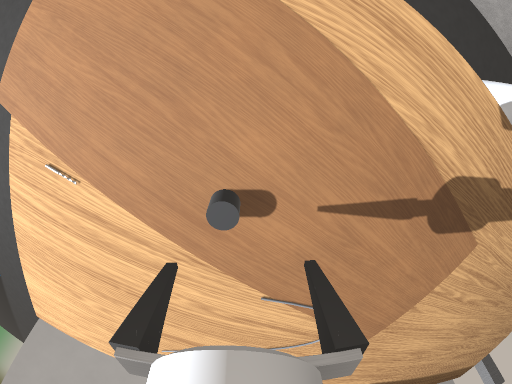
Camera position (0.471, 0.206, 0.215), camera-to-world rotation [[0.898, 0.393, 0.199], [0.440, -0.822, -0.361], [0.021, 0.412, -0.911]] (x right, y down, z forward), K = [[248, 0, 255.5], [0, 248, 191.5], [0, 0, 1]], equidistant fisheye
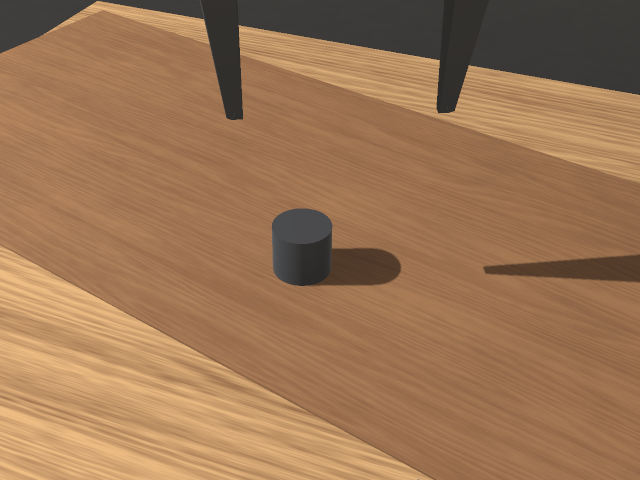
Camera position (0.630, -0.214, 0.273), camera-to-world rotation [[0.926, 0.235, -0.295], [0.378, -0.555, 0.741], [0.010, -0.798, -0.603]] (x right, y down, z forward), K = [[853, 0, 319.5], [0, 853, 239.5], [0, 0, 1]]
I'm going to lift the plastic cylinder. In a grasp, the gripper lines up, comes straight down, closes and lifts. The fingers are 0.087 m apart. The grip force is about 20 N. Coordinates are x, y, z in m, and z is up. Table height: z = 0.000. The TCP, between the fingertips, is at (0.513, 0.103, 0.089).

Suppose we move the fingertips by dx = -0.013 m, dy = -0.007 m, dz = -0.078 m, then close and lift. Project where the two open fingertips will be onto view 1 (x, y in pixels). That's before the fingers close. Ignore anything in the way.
(182, 211) and (272, 209)

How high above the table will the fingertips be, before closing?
0.011 m

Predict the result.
It's held firmly, and lifts cleanly.

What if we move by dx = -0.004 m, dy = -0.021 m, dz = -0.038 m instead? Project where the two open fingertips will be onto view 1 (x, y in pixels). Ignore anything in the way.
(177, 250) and (279, 249)

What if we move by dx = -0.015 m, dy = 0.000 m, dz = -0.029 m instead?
(168, 233) and (280, 232)
